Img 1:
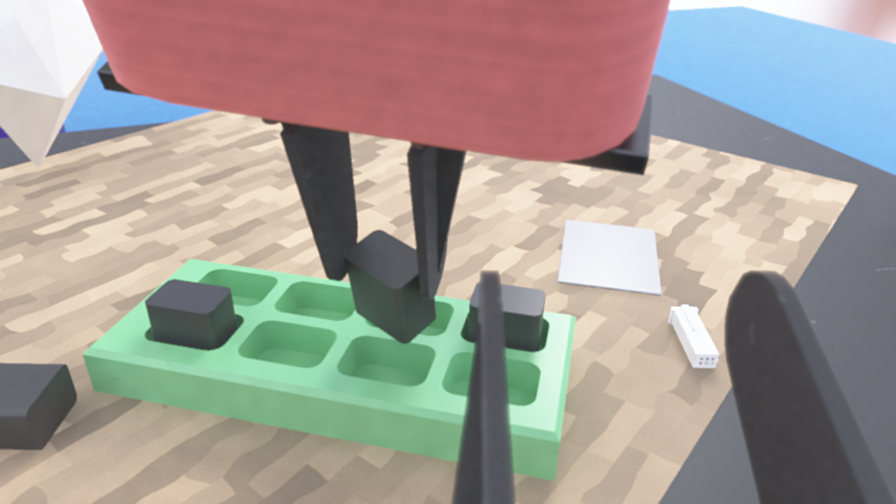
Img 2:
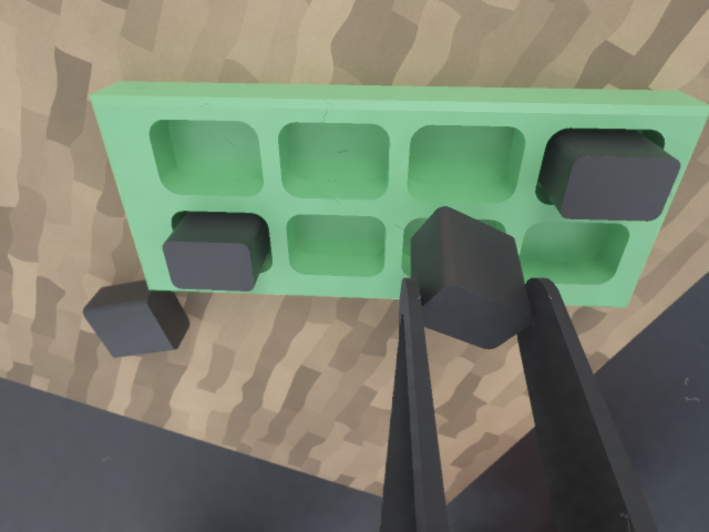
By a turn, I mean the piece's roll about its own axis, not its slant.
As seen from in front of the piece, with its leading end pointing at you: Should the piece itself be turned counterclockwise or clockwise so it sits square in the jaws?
Clockwise
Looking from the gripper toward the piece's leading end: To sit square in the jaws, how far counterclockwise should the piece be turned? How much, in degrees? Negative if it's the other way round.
+27
